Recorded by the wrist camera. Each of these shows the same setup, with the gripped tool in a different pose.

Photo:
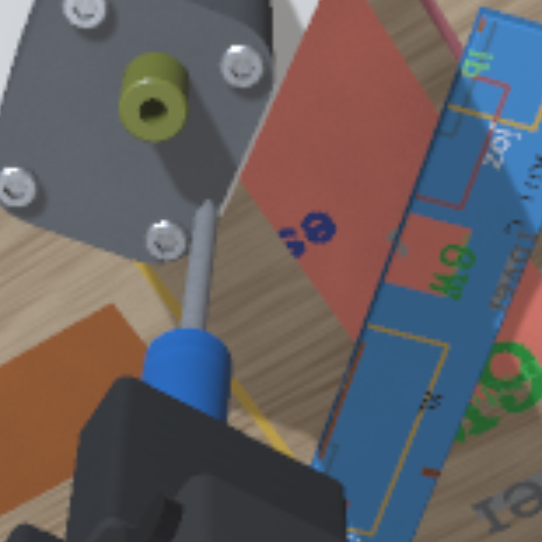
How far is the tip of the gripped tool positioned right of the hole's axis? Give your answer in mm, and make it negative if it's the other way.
8.0

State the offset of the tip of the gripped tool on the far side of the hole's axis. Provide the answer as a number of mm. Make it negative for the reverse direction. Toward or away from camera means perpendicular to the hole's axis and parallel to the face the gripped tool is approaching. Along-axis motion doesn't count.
5.1
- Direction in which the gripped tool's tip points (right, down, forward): [0.03, -0.55, 0.84]

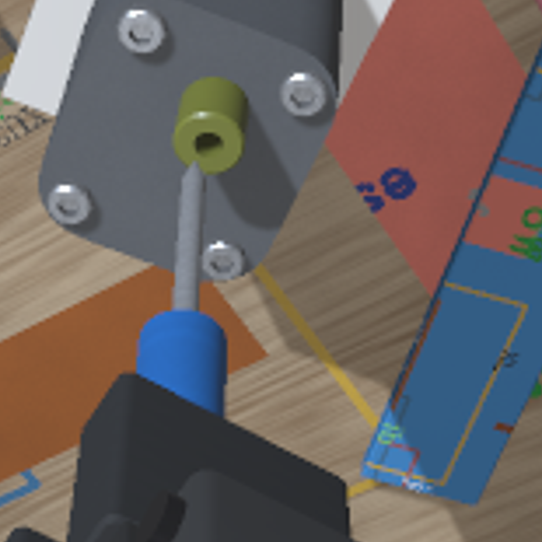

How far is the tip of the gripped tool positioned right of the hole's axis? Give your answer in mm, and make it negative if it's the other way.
-1.3

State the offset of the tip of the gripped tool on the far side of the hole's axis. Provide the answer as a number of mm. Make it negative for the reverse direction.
-0.4
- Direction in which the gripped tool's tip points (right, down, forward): [0.00, -0.62, 0.79]

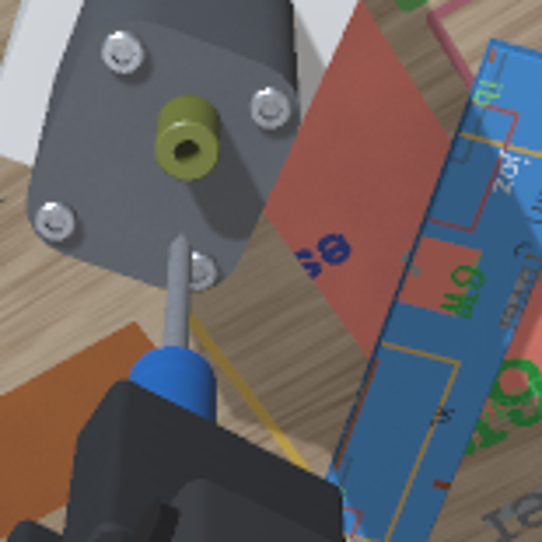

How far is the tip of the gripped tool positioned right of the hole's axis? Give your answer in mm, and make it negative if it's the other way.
0.0

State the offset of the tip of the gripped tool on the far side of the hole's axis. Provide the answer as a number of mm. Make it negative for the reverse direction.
0.0
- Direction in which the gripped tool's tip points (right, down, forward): [-0.02, -0.49, 0.87]
